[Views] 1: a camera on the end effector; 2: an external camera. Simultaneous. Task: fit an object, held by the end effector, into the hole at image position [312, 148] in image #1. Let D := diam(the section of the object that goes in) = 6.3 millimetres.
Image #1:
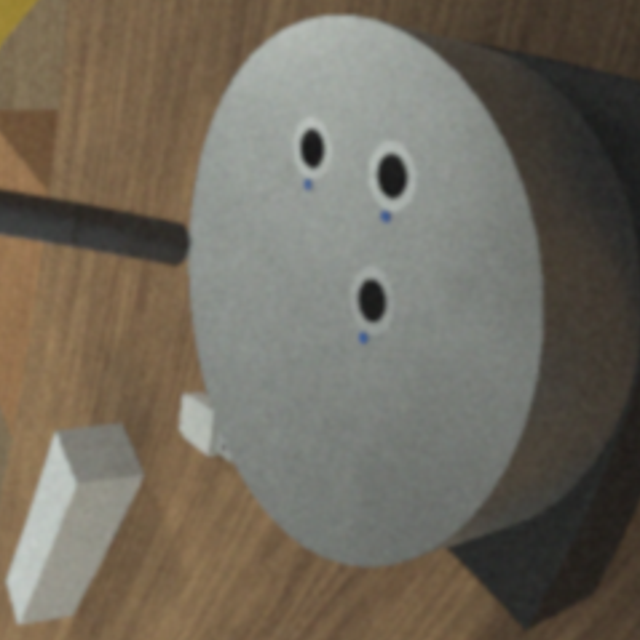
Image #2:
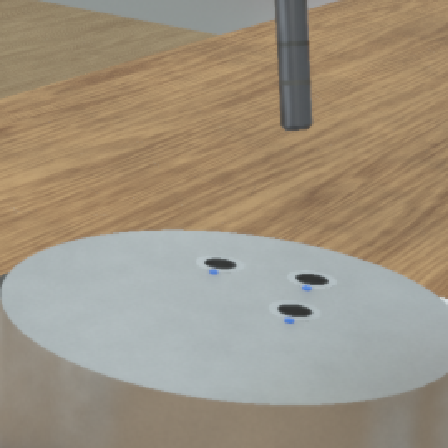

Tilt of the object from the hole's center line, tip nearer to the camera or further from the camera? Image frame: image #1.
nearer
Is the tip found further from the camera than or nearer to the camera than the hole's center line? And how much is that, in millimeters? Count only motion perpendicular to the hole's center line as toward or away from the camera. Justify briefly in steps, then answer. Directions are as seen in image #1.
Image #1: tip at [184, 246], hole at [312, 148]
Image #2: tip at [296, 130], hole at [220, 263]
Let g be the gap along the axis, d the offset away from image #1's camera, and s the offset downward in image #1
s ≈ 15.4 mm
In image #1 it looks 18.1 mm out along the axis: 0.76 g + 0.65 d - 0.05 s = 18.1
In image #2 it looks 12.3 mm across the axis (right is positive): -1.0 d + 0.04 s = 12.3
Solving: g = 34.8 mm, d = -11.7 mm
Answer: 11.7 mm nearer
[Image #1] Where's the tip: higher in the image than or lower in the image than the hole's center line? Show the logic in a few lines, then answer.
Tip at [184, 246], hole at [312, 148]
Gap along the axis ≈ 35.1 mm
Pushed straight in, it lands at [359, 243]
Its miss has a component of 92.8 px toward the bottom of the picture
Scale that way ≈ 6.02 px/mm
Offset = 92.8 / 6.02 = 15.4 mm
Answer: lower
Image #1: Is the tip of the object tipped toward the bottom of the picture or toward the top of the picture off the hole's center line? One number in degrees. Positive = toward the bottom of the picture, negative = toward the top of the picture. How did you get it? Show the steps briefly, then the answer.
Tip at [184, 246]
20 mm back along its center line: [50, 220]
If it were straight, that would be at [56, 251]
The difference has a component of 30.1 px toward the top of the picture
At about 7.44 px/mm, that's 30.1 / 7.44 = 4.0 mm
Its rear end leans asin(4.0 / 20) = 12° that way, so its tip points toward the bottom of the picture
Answer: 12
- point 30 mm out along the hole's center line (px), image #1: [169, 142]
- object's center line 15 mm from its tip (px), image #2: [293, 54]
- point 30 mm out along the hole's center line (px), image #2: [234, 130]
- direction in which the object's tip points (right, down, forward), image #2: [0.06, 0.99, 0.15]
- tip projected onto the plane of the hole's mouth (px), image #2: [276, 293]
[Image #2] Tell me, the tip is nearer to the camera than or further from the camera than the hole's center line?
nearer
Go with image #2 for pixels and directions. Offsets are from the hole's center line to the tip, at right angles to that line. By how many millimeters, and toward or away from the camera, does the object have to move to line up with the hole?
14.7 mm away from the camera.
